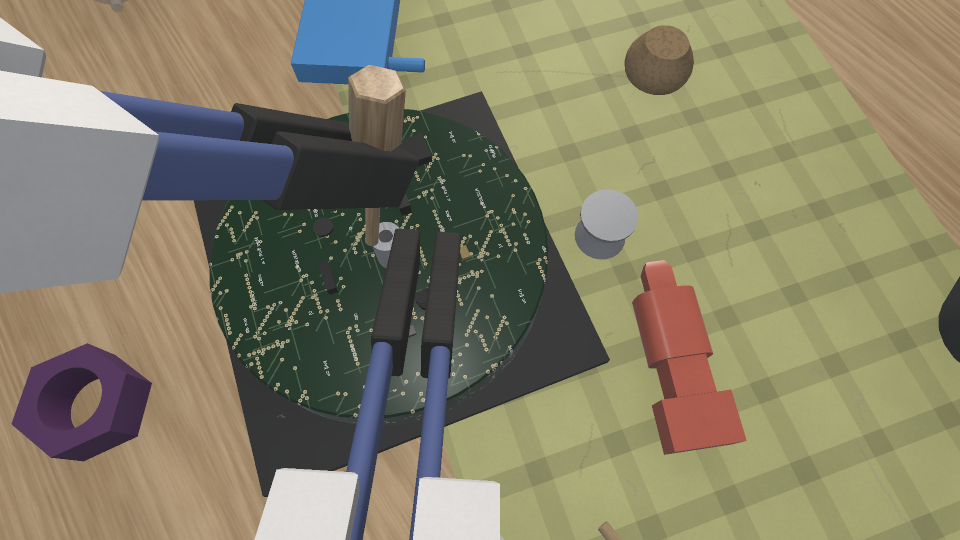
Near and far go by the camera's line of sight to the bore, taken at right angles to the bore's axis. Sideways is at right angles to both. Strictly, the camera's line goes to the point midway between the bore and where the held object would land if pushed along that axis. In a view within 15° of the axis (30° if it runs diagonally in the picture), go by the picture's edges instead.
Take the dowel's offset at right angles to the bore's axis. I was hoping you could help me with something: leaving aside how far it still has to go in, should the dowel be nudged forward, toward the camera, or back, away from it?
back
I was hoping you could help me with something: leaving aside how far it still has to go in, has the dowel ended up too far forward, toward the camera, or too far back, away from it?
forward
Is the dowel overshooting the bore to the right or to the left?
left
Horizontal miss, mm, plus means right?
-5 mm
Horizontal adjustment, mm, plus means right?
5 mm
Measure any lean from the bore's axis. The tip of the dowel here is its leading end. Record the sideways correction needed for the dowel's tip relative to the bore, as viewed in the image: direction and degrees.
Right, 13.1°
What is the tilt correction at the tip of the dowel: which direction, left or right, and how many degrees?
Right, 13.1°
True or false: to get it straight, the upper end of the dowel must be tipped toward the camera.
True
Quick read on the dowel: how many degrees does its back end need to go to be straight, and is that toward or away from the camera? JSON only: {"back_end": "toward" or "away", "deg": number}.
{"back_end": "toward", "deg": 6.5}
